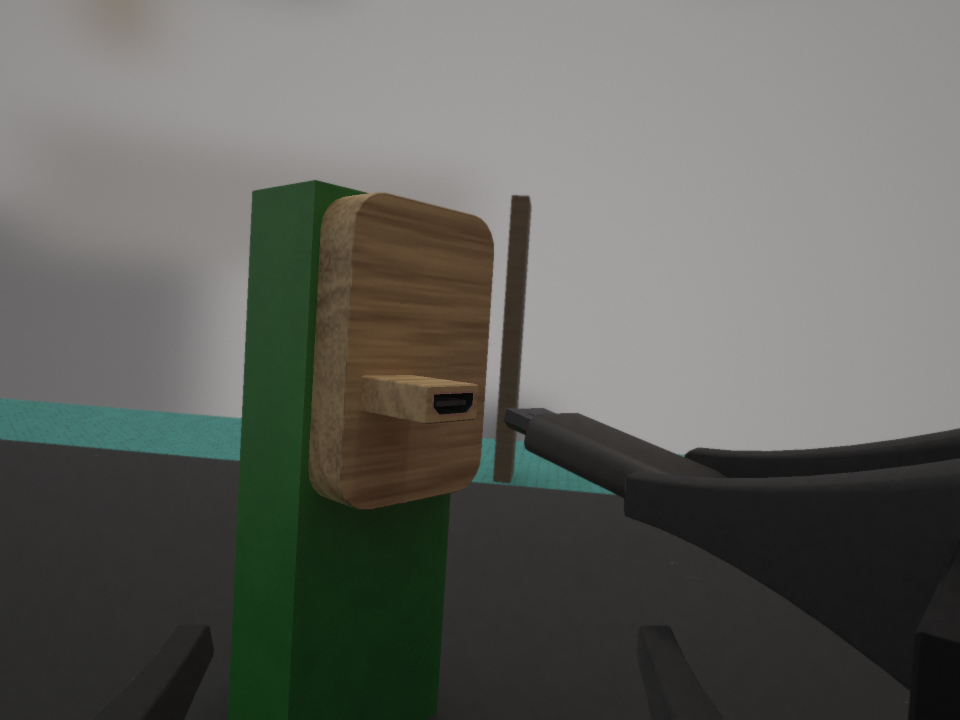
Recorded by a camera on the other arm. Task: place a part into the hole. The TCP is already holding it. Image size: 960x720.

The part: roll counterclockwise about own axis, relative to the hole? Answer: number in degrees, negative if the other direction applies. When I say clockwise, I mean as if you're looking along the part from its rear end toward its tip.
-2
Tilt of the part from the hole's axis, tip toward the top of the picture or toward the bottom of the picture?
Up
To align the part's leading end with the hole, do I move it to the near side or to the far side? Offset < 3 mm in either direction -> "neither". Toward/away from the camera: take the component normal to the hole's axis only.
neither
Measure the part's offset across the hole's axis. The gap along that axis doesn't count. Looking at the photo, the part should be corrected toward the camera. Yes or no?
No
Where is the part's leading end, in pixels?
(522, 417)
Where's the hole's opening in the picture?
(453, 403)
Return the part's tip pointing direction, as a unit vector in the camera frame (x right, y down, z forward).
[-0.70, -0.28, 0.65]
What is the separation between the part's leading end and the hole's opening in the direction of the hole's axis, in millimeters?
24.5
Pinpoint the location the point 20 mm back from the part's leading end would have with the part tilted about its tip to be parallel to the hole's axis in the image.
(595, 429)
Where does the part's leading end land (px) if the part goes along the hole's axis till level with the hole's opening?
(448, 404)
